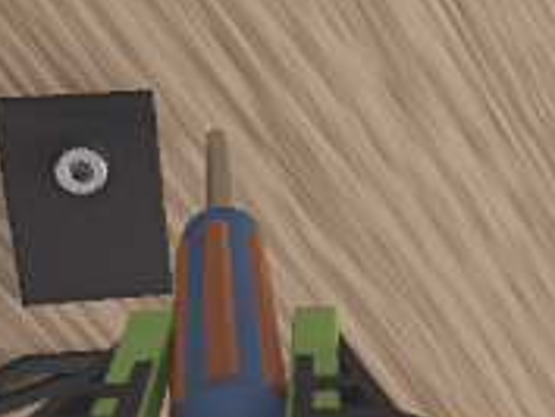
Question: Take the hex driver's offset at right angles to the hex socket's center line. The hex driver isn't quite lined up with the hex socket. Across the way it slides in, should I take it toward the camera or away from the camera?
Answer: away
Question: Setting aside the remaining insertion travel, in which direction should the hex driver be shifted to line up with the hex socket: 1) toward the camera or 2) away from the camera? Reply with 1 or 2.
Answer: 2
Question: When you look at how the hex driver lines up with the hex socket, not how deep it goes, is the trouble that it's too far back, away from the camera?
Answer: No
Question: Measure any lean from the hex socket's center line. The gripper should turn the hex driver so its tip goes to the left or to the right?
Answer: So the tip goes to the right.
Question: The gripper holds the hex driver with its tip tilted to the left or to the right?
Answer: The tip is tilted to the left.
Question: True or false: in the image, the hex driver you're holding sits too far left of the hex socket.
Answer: False
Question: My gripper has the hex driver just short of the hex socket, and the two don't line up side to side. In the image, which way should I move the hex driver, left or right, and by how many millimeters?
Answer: Left, 26.5 mm
